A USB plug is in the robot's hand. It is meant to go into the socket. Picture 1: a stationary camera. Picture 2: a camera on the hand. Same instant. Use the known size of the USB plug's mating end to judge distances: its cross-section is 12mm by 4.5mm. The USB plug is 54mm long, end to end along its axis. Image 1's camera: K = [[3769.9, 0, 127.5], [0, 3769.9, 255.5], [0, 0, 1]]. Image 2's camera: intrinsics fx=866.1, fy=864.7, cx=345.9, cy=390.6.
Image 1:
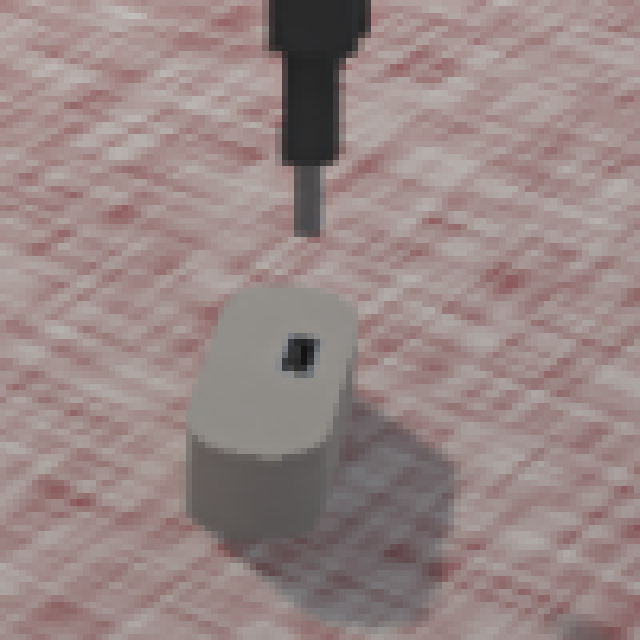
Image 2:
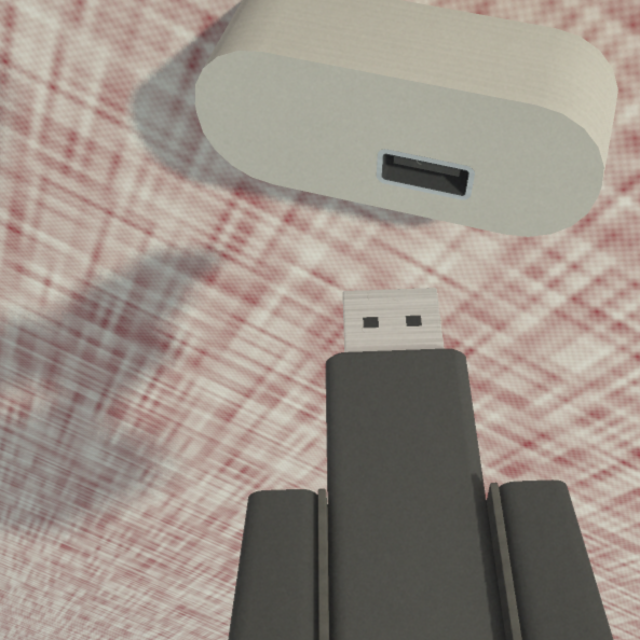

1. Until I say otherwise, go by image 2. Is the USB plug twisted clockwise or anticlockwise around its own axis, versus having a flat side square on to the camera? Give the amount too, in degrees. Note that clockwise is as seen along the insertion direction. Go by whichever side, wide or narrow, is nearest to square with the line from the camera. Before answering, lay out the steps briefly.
Across its tip, its midline runs from (342, 301) to (435, 298)
Square to the camera, that would run from (343, 303) to (435, 296)
So it's rolled about 4° clockwise
So: 4° clockwise
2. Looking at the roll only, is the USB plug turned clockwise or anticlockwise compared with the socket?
anticlockwise
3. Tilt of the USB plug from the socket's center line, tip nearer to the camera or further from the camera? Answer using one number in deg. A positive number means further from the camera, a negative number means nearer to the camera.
8
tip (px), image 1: (309, 230)
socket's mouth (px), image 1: (299, 355)
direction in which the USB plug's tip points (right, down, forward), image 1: [-0.01, 0.98, 0.18]
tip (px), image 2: (389, 300)
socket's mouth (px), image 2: (424, 174)
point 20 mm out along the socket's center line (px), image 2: (389, 278)
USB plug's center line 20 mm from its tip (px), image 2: (399, 427)
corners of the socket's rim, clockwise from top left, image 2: (383, 152), (469, 170), (465, 196), (381, 178)
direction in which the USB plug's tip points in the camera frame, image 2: [-0.03, -0.80, 0.60]
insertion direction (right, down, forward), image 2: [0.27, -0.81, 0.51]
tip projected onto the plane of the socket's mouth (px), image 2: (429, 175)
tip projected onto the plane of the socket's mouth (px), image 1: (300, 352)
